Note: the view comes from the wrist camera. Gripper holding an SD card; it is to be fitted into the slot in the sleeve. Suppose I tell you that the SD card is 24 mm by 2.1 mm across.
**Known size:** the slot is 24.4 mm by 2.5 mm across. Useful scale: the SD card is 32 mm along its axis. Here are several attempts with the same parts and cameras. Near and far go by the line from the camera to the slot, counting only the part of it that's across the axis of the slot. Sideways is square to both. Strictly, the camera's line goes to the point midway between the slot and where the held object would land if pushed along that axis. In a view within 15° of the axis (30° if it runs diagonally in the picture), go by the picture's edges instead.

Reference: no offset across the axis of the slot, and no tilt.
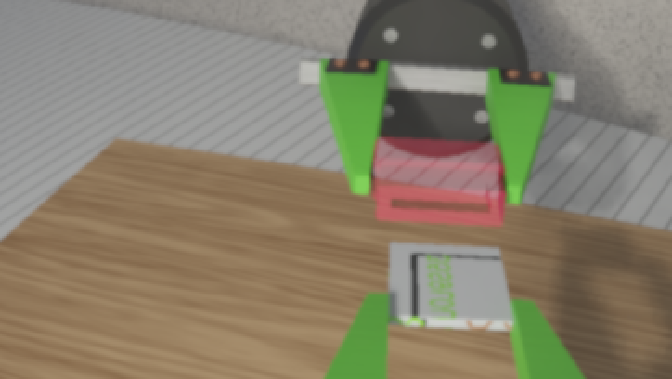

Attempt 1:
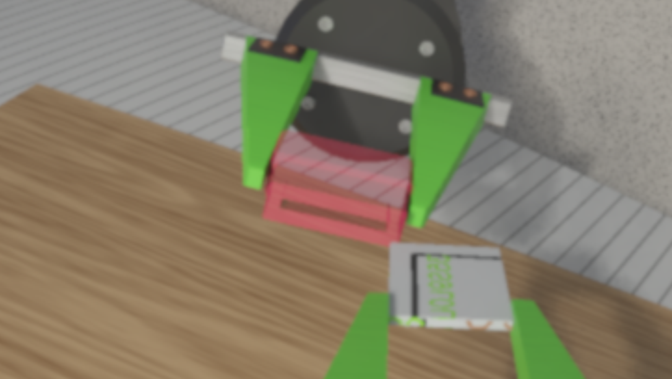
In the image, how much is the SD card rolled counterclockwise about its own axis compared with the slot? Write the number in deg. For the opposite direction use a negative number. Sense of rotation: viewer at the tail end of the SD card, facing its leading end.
11
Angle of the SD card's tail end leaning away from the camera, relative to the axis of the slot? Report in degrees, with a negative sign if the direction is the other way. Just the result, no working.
0
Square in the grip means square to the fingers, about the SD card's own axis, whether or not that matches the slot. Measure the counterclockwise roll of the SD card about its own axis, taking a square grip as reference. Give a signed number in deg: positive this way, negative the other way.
0
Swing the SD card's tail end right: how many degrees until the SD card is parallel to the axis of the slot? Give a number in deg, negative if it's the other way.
0
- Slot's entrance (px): (334, 215)

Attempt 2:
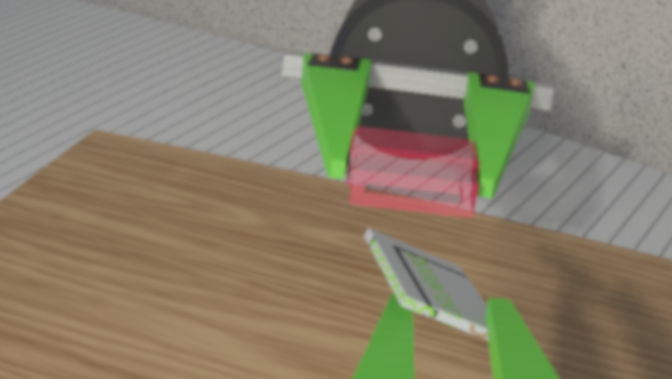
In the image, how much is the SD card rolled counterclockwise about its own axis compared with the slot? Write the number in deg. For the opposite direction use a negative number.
-23
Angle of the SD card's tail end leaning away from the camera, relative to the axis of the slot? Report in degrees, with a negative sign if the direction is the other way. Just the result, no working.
2
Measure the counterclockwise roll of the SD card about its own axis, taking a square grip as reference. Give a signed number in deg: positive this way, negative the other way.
-27
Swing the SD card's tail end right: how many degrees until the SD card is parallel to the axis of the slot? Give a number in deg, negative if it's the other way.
-15
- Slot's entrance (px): (413, 193)

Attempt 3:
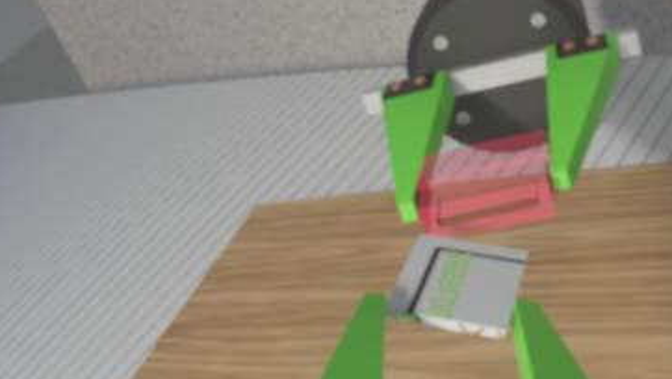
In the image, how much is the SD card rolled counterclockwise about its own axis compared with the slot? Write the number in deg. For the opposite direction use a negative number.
-20
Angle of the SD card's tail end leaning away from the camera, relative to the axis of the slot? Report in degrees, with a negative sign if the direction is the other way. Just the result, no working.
2
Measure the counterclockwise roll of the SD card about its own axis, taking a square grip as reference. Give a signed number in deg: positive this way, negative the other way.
0
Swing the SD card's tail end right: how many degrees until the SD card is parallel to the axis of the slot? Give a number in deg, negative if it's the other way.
8
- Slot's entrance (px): (487, 212)

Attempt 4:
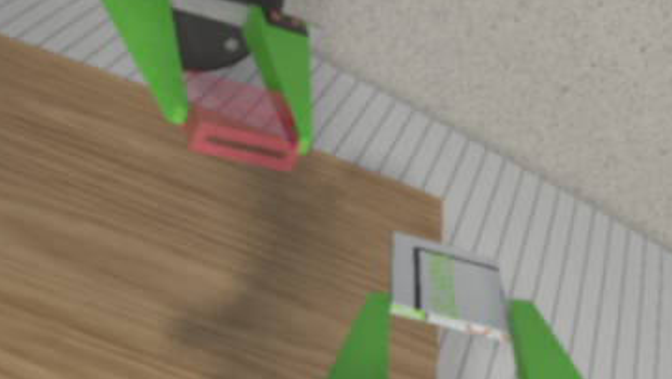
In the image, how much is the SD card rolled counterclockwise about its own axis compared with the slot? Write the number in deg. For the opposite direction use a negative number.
8
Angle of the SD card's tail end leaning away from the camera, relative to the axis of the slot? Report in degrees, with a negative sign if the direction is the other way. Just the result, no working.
-17
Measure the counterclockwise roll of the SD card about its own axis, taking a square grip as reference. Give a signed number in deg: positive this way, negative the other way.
-13
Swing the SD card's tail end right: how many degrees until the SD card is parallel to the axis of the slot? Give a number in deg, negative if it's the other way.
13
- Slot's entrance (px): (246, 147)

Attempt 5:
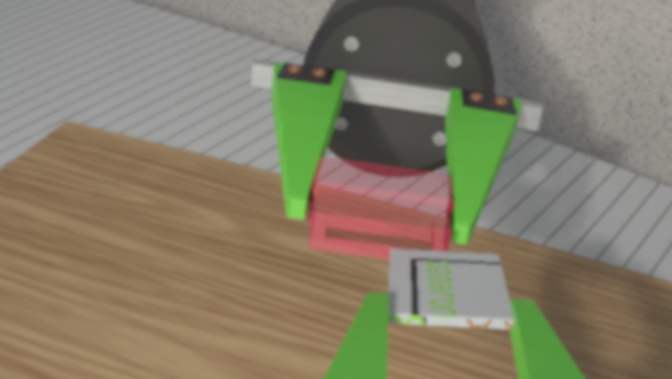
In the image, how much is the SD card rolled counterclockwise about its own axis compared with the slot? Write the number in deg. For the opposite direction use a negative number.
6
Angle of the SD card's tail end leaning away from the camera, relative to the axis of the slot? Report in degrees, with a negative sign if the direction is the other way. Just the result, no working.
-4
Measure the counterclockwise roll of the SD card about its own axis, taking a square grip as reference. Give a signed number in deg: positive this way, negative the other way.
0
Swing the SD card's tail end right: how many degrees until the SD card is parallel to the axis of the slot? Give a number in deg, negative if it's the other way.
0
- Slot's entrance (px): (379, 239)

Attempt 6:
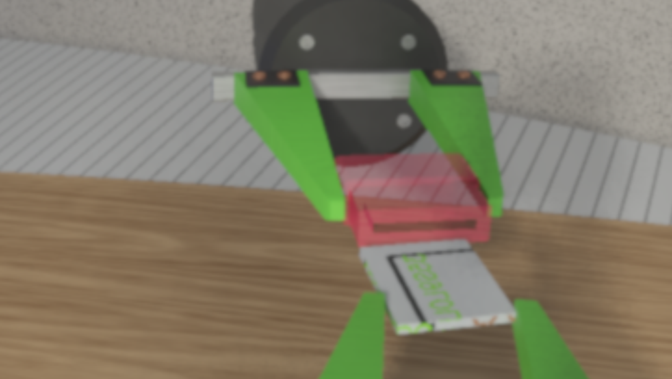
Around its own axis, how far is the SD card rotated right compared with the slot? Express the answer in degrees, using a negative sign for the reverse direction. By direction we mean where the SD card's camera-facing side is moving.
-1
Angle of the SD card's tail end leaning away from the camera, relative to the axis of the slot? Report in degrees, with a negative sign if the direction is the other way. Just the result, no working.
2
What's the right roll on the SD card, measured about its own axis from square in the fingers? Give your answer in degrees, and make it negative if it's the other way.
0
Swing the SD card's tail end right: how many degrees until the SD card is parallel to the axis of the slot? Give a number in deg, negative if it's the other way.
-2
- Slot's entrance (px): (425, 226)

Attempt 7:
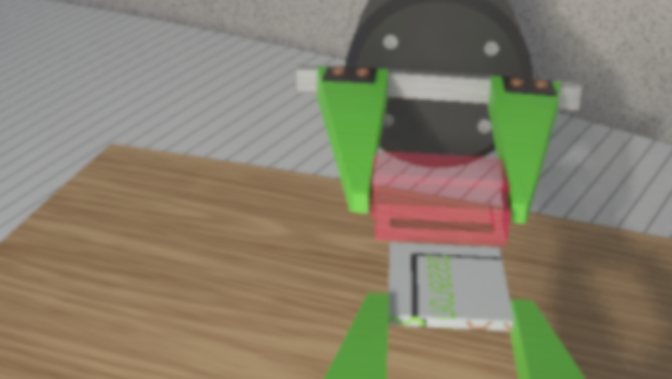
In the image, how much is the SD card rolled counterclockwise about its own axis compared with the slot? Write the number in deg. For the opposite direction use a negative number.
0
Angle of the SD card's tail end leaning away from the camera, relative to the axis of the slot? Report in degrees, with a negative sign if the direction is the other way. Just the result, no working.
0
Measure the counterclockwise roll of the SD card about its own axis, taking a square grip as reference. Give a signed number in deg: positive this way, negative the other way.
0
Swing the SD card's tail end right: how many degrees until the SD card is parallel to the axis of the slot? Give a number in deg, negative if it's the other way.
0
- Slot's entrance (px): (442, 225)
